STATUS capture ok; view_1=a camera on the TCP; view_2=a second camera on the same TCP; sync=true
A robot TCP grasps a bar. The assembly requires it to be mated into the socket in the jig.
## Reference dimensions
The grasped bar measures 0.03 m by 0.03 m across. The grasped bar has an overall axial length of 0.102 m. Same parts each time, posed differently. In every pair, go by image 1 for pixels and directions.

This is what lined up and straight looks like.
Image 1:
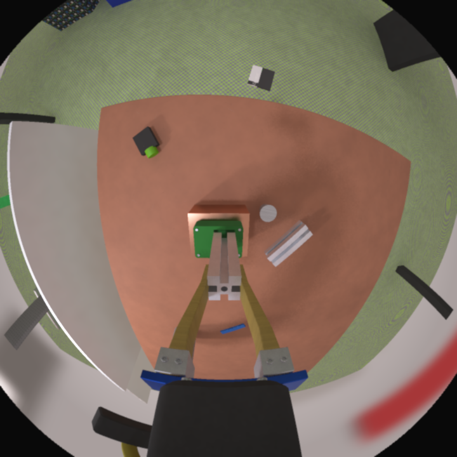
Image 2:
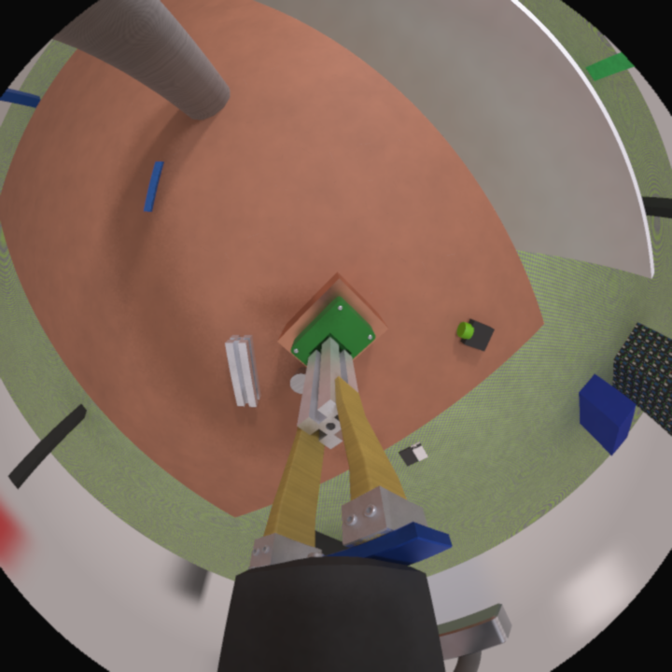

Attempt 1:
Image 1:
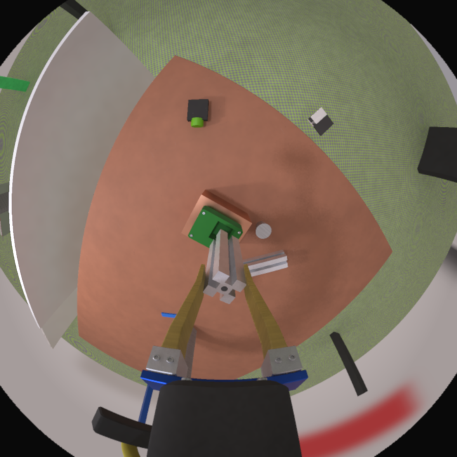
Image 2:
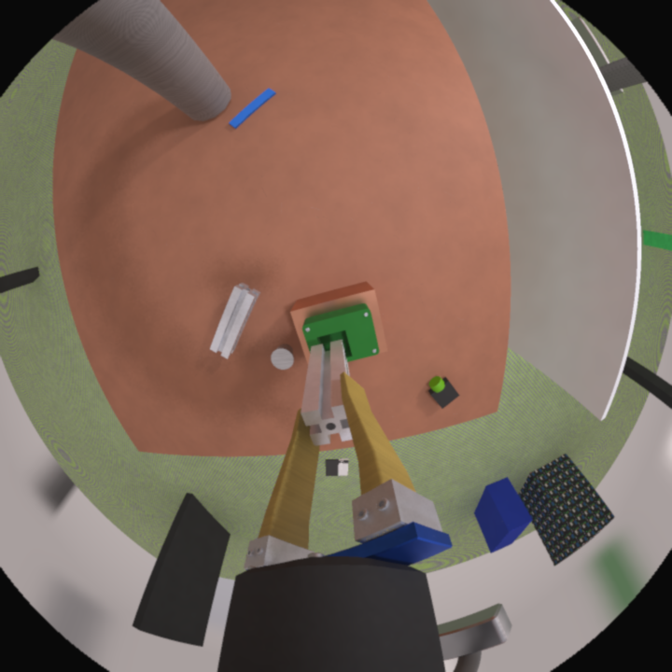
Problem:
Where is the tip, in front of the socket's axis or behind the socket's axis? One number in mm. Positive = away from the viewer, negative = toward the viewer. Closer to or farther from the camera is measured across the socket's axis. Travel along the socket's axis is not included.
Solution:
+3
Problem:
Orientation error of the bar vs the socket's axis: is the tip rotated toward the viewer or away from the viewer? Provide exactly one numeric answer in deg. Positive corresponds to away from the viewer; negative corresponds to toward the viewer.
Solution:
0
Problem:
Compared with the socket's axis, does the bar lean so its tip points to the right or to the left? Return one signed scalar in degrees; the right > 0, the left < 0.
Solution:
0
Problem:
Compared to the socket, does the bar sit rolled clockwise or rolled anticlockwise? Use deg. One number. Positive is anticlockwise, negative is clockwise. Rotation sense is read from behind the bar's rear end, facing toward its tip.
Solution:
-1
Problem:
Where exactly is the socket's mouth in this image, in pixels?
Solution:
(221, 233)
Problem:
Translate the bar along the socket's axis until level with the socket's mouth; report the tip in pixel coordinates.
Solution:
(224, 235)
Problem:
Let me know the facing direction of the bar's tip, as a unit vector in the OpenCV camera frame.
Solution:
[0.00, -0.34, 0.94]
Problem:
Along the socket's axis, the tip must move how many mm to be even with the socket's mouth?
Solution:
Unclear at this size: probably 10 to 38 mm. A closer look would settle it.

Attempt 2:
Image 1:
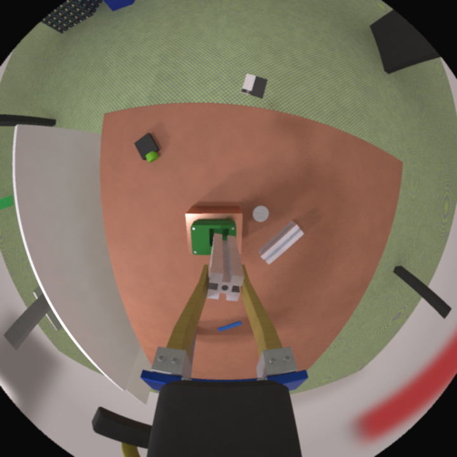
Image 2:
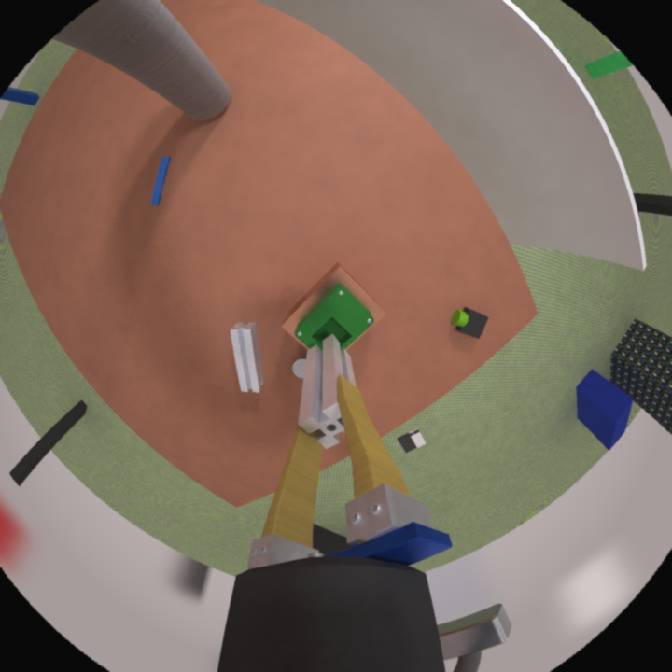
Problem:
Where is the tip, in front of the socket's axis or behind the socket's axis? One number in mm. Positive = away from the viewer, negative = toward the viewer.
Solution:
-2
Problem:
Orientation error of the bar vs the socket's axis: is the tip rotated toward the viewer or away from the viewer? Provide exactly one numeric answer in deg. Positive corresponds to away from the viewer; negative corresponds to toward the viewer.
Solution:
+2
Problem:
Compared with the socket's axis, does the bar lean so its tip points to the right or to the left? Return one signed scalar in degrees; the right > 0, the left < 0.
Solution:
-1
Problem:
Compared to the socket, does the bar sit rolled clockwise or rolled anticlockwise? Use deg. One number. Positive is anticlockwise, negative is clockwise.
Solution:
-10
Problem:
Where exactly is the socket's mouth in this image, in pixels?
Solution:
(219, 237)
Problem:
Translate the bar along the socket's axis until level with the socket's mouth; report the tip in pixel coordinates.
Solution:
(223, 236)
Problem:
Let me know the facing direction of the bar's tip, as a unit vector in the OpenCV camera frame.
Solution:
[-0.02, -0.30, 0.96]
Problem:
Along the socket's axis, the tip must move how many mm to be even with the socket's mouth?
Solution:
Unclear at this size: probably 16 to 45 mm. A closer look would settle it.

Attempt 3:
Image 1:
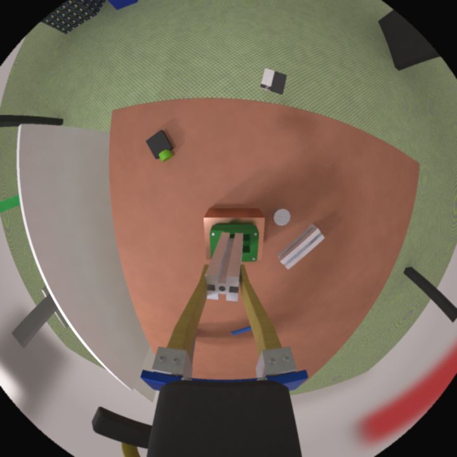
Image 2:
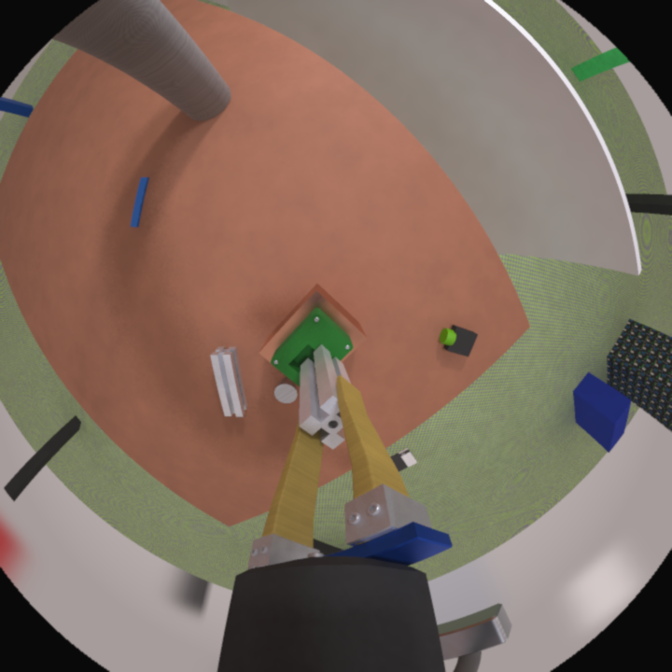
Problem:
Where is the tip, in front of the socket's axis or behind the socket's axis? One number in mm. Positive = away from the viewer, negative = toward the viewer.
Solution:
-7
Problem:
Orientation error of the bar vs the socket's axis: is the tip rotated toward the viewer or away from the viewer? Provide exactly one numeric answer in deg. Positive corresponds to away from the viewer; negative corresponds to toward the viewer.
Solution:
+1
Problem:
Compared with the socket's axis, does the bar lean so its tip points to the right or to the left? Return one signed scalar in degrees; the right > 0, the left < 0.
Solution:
+5
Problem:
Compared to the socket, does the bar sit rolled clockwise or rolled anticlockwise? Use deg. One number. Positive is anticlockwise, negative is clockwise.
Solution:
-1
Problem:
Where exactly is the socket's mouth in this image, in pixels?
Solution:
(240, 243)
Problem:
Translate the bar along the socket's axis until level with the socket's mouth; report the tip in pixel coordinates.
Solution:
(232, 239)
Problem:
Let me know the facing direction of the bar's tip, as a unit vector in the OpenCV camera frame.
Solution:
[0.13, -0.33, 0.93]
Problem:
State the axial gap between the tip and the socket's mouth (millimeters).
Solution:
10 mm

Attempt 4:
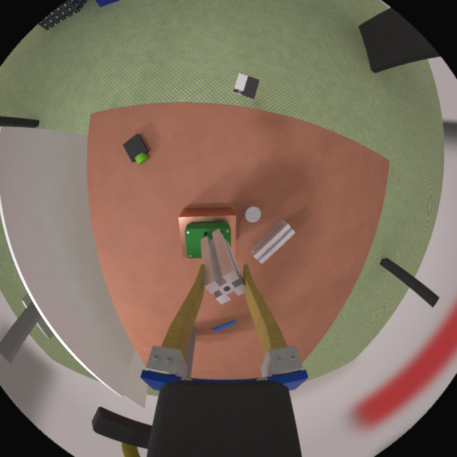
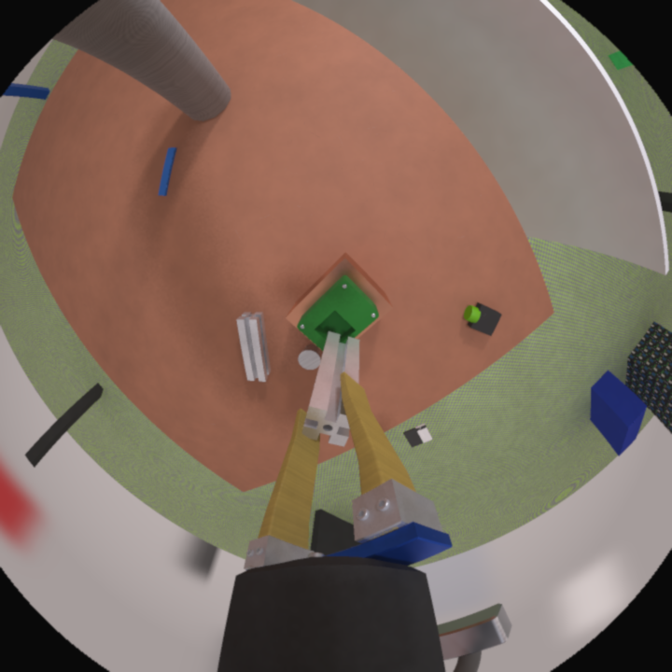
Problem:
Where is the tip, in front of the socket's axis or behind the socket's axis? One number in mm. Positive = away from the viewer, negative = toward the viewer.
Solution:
-10
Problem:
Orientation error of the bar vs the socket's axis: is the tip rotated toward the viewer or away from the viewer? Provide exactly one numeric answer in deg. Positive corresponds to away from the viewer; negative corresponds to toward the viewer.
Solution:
0
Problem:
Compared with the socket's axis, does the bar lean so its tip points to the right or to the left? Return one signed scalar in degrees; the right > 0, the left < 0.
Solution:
-3
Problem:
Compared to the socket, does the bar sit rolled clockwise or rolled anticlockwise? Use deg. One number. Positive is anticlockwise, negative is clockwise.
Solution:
+31
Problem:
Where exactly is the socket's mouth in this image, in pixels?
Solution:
(213, 240)
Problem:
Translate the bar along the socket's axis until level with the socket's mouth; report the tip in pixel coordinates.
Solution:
(214, 234)
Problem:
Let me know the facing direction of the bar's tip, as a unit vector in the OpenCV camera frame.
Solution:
[-0.15, -0.34, 0.93]
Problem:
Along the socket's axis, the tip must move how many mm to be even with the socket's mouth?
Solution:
Unclear at this size: probably 14 to 42 mm. A closer look would settle it.

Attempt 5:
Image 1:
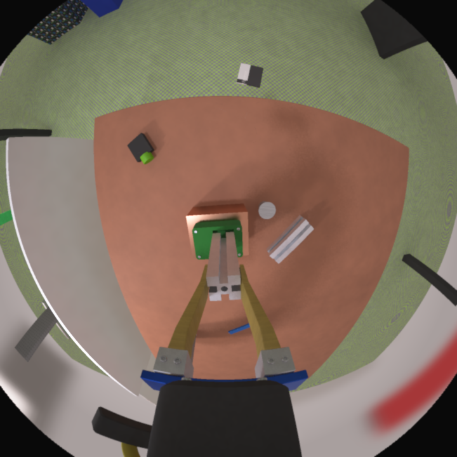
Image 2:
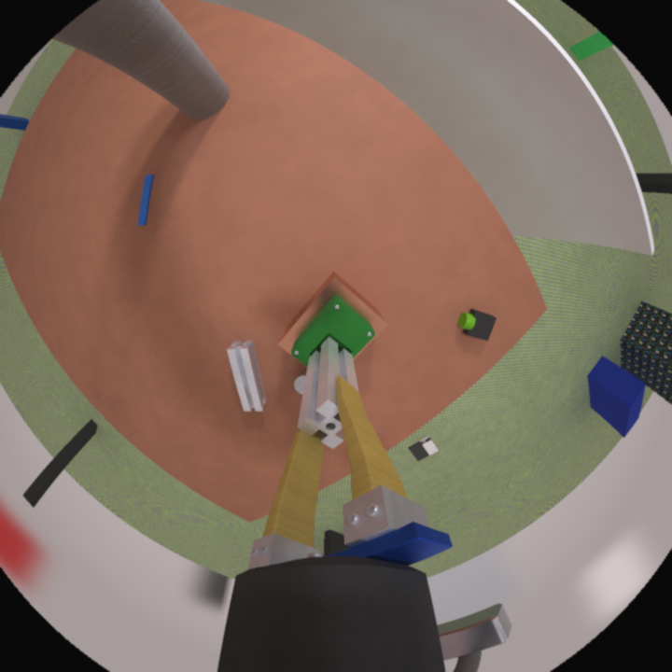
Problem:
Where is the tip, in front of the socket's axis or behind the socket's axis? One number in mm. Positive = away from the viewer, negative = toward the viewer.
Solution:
0
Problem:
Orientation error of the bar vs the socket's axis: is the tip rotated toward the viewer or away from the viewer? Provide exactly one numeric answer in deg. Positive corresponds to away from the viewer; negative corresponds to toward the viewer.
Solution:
0
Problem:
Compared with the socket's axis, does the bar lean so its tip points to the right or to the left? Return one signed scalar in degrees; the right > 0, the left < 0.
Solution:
0
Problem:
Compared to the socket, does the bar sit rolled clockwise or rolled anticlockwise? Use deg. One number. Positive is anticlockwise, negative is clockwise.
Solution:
0
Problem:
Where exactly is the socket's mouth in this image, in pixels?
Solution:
(223, 239)
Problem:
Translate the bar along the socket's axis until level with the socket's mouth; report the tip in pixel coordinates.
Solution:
(223, 239)
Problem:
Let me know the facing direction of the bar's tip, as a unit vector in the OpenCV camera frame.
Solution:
[-0.01, -0.34, 0.94]
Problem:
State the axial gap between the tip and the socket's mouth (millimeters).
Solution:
8 mm
